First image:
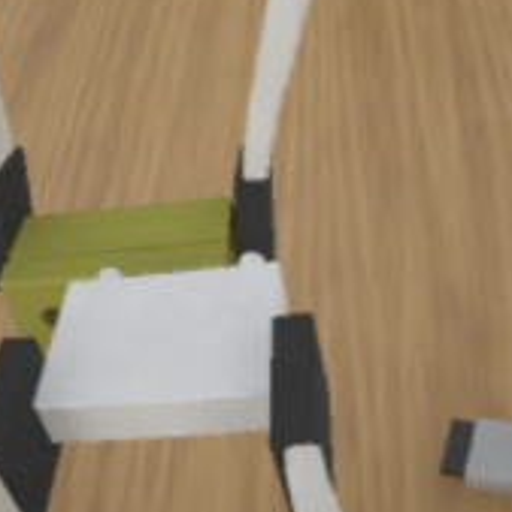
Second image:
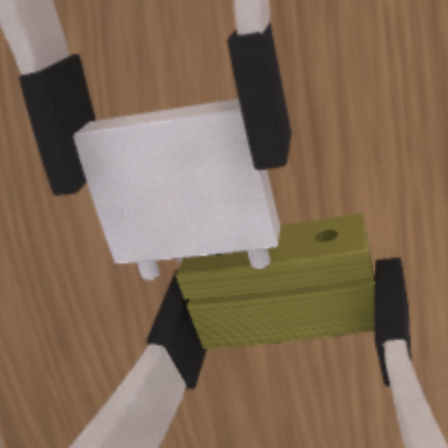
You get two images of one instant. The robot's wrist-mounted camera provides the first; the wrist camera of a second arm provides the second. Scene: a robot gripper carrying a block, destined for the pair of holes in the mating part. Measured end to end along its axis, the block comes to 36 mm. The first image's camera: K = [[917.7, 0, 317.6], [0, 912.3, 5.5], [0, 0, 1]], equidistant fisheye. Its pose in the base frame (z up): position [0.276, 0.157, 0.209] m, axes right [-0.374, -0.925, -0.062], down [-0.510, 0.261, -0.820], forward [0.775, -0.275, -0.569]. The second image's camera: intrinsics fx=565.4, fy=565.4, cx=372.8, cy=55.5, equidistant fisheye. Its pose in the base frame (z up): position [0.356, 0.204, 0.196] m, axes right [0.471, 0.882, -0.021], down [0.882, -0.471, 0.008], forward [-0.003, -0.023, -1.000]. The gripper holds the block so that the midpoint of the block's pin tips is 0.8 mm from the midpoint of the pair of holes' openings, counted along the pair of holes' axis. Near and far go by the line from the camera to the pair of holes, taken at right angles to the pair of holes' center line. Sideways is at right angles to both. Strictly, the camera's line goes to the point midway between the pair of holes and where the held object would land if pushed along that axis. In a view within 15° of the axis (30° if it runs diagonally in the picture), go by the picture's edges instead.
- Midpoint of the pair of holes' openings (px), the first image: (119, 314)
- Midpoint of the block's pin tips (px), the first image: (180, 268)
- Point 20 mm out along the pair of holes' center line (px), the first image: (102, 392)
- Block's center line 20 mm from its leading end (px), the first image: (168, 347)
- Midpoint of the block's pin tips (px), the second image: (204, 271)
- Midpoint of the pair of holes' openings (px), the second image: (271, 243)
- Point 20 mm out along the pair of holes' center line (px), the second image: (251, 163)
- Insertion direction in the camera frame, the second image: [0.15, 0.97, 0.21]
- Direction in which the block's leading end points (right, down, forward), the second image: [0.15, 0.97, 0.21]
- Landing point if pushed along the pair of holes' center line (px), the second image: (205, 274)
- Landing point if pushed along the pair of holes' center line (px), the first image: (181, 265)
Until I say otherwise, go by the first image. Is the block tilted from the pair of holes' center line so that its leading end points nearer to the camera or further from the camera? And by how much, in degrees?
Nearer, 0.3 degrees
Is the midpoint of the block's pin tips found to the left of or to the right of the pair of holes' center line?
Right
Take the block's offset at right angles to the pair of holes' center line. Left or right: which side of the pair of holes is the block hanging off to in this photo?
right
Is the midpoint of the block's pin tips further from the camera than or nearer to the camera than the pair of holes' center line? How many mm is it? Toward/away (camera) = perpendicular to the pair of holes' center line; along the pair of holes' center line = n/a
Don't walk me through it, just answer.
Nearer, 15 mm
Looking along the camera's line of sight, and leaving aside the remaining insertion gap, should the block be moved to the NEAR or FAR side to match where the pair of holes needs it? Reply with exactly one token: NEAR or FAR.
FAR
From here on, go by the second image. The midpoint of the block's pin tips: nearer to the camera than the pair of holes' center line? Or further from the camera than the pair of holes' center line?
Nearer
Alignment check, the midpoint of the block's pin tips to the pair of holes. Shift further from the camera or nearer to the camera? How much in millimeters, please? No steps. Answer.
Further, 6 mm
